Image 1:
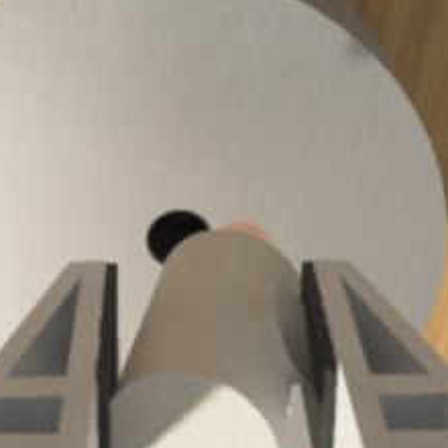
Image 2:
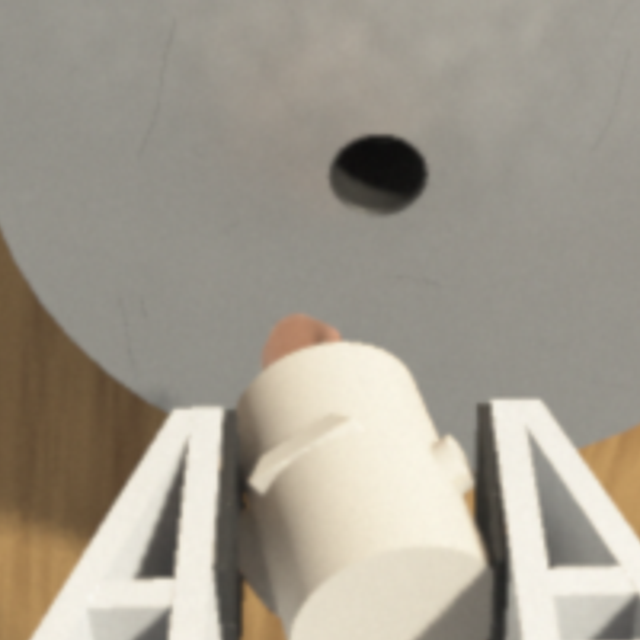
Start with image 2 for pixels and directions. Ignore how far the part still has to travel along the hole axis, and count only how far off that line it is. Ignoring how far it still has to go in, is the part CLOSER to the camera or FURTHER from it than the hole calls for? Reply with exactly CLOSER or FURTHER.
FURTHER
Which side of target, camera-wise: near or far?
Far.
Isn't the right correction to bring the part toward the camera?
Yes
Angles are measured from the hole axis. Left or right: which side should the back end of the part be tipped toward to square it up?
Left
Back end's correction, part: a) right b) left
b
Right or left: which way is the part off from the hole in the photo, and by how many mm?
Left, 9 mm
